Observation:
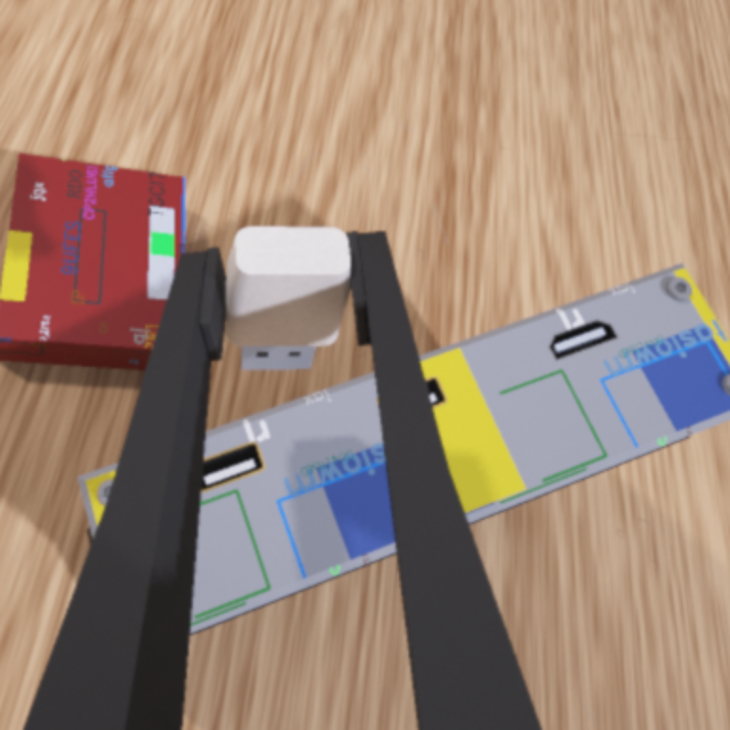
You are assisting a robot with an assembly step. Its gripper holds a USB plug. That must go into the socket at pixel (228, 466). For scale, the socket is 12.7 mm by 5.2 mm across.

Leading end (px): (275, 358)
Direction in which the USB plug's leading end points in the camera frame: [-0.09, 0.56, 0.83]
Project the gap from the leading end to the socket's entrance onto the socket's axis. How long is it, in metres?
Unclear when looking along the axis: about 0.0190 to 0.0350 m. A side view would help.
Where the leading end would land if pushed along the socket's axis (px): (273, 390)
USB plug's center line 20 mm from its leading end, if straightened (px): (277, 318)
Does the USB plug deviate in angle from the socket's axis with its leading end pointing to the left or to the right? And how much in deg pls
3° left
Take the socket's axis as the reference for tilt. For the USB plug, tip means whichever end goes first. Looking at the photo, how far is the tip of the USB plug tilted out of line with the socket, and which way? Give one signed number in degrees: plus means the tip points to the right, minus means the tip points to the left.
-3°
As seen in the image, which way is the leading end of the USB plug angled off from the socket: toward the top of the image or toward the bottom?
bottom
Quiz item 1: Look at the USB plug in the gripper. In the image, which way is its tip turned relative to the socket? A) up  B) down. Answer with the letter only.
B
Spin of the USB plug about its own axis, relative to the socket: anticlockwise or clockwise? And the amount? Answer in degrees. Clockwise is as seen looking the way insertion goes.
17° clockwise
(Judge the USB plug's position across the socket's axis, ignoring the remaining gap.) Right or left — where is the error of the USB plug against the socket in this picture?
Right
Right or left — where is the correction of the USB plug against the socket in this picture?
Left
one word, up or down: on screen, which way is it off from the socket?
up
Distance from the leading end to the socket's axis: 0.0170 m
